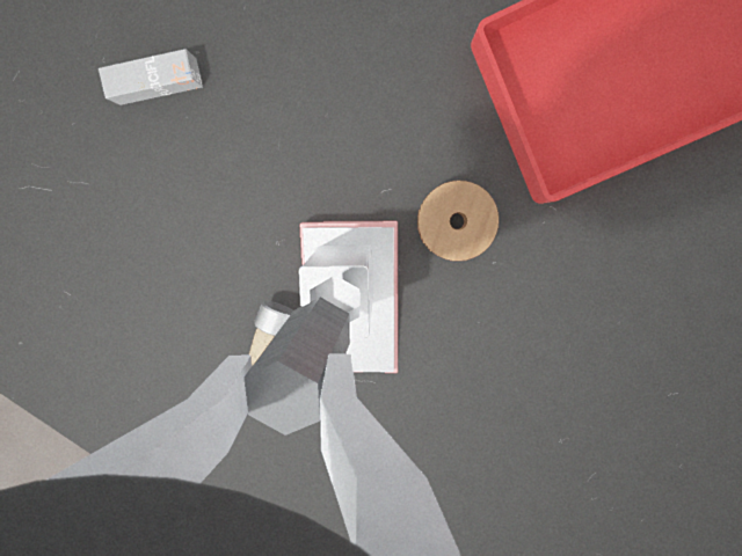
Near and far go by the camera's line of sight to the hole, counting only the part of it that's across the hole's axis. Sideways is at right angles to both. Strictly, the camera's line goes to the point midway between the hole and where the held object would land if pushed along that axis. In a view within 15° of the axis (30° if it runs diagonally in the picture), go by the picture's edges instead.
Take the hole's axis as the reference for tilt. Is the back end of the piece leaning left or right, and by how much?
Left, 4°

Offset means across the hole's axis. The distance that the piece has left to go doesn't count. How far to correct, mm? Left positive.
-1.3 mm

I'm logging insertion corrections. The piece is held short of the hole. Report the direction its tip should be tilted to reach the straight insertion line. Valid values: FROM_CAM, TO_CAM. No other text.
FROM_CAM

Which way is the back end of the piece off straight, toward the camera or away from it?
Away from the camera, by 7°.

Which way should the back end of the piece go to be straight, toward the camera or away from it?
Toward the camera, by 7°.
